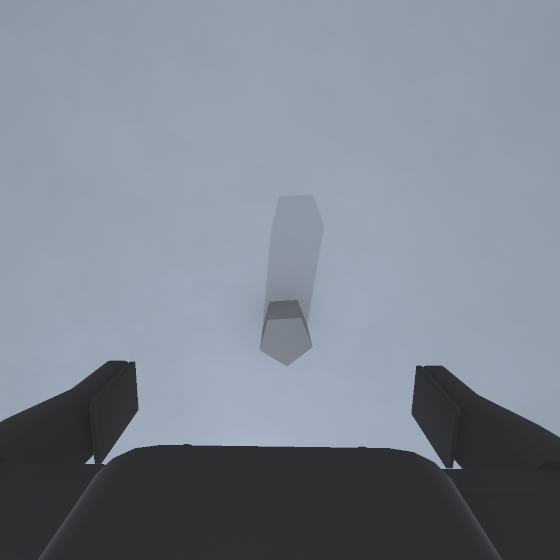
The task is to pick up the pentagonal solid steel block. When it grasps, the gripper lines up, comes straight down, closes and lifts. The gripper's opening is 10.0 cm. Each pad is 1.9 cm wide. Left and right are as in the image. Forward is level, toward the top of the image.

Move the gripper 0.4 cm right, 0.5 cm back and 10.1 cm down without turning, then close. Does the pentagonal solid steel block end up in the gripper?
Yes
